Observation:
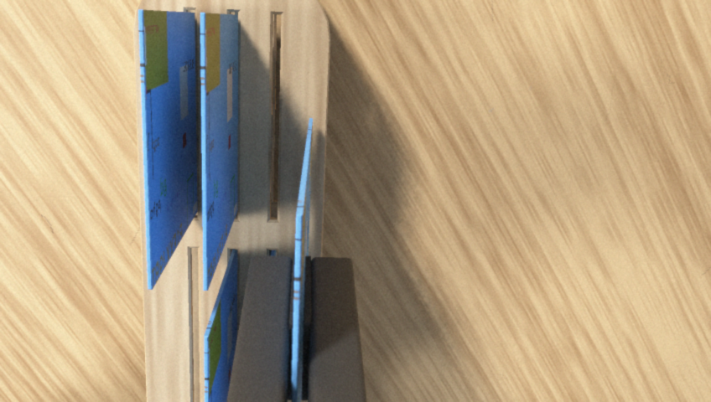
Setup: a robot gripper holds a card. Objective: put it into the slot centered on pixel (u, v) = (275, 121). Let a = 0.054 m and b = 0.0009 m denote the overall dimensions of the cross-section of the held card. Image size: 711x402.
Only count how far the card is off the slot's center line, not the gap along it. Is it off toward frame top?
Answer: No
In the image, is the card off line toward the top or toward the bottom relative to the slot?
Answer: Toward the bottom
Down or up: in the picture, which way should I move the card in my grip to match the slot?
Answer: up
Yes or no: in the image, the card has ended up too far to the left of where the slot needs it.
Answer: No
